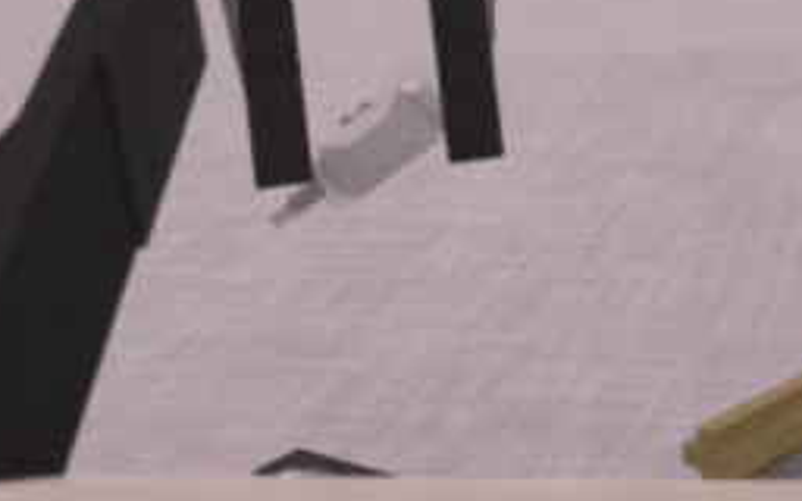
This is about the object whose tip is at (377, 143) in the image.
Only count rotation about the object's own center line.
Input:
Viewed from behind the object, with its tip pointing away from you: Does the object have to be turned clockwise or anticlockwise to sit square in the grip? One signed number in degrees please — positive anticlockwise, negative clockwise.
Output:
30
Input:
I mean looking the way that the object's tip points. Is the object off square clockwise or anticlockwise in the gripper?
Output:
clockwise
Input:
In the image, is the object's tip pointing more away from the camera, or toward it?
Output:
toward
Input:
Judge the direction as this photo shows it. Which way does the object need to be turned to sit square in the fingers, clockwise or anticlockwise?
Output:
clockwise
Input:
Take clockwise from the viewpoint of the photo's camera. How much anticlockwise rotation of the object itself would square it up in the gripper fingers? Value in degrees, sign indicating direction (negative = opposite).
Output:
-30
